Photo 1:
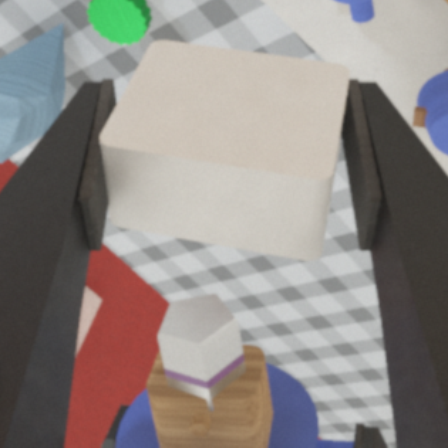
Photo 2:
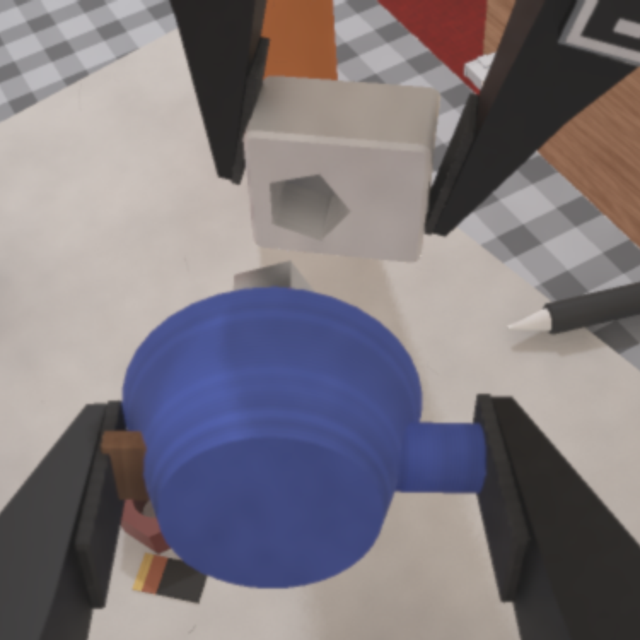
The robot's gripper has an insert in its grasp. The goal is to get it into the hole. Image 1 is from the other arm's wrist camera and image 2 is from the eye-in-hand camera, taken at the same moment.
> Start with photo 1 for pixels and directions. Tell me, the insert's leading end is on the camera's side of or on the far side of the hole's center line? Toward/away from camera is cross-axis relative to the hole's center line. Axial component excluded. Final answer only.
camera's side

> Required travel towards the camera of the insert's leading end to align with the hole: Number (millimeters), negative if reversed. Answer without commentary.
-7

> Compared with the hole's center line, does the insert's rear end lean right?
yes

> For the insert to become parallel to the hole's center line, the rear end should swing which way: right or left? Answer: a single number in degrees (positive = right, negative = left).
-7.4

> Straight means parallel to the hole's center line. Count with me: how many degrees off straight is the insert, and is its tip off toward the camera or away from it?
15.7 degrees, away from the camera.

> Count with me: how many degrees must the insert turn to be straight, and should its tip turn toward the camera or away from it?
15.7 degrees, toward the camera.

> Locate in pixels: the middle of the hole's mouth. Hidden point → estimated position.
(201, 173)

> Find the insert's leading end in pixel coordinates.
(196, 317)

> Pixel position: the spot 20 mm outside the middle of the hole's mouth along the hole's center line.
(202, 249)

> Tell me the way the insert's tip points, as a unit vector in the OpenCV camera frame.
[-0.13, -0.91, -0.39]

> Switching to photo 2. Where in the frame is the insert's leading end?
(274, 298)

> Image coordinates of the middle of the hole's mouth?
(306, 207)

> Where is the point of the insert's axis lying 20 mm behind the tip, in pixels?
(273, 373)

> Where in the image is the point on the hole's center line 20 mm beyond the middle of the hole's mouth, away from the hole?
(286, 281)

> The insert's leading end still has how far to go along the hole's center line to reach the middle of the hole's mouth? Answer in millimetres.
31 mm

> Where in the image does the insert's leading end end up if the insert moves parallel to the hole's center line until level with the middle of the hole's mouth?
(307, 177)

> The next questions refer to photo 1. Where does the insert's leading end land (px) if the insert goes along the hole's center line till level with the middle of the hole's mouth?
(192, 203)

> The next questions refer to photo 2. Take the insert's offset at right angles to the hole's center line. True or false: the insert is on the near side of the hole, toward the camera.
True

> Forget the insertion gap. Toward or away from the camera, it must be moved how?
Away from the camera
